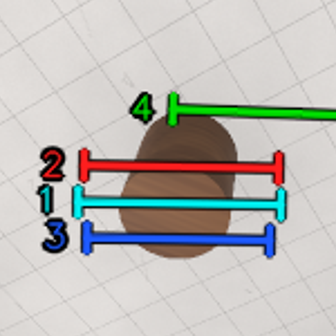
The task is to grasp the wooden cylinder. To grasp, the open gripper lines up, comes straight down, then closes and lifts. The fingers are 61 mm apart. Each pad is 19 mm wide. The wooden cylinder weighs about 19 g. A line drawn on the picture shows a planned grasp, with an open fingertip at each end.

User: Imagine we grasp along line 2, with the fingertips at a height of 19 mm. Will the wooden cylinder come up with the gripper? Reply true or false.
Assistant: true
